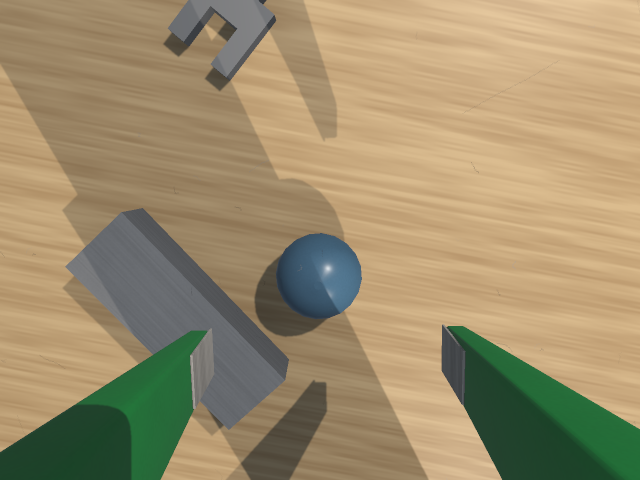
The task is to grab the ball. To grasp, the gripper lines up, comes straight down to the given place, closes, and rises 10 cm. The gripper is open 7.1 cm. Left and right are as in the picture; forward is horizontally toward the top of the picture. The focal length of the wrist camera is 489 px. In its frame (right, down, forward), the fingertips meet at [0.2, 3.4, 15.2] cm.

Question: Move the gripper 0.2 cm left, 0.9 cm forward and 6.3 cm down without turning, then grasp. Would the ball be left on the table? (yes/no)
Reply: no
